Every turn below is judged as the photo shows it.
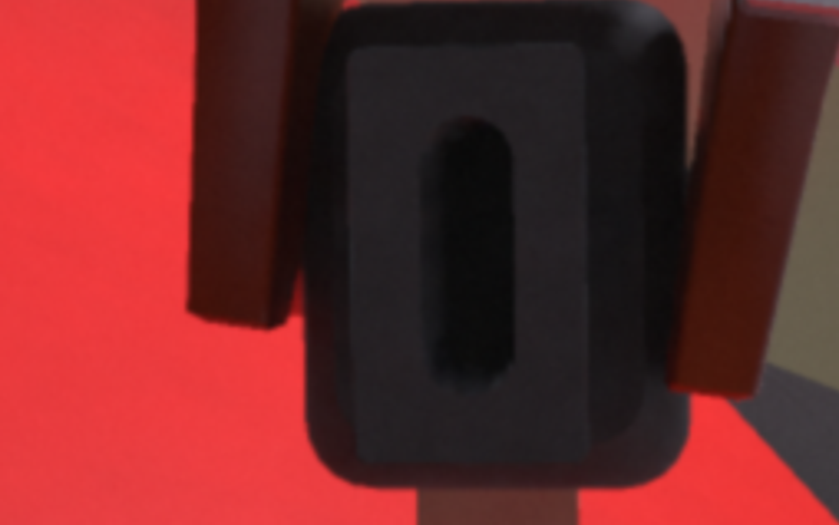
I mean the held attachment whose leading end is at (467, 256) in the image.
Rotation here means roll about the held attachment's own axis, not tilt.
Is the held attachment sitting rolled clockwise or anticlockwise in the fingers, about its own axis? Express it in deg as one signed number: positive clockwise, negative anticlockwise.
-8.6
